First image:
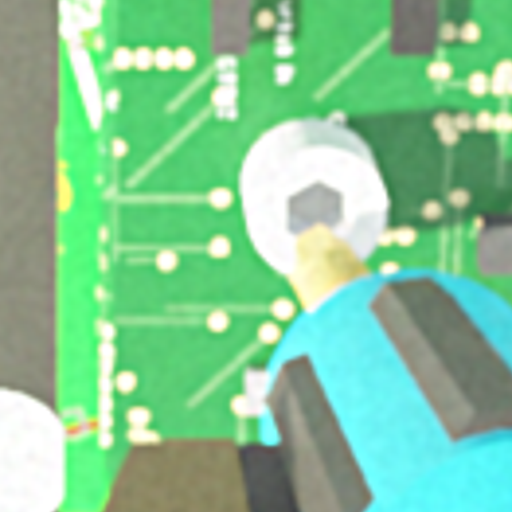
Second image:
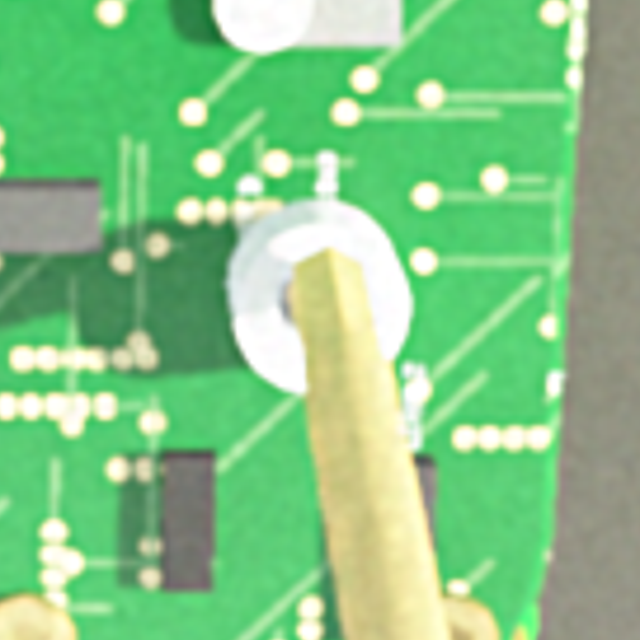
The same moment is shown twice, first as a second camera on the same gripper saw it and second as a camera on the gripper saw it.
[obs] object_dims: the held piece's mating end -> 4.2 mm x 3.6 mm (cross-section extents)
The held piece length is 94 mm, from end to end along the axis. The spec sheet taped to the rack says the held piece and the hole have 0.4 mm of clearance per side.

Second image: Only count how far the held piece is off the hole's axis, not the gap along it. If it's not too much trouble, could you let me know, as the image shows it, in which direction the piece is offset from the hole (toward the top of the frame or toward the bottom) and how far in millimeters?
Toward the top of the frame, 2.2 mm
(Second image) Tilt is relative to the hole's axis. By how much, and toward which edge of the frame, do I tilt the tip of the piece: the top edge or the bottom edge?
12° toward the bottom edge
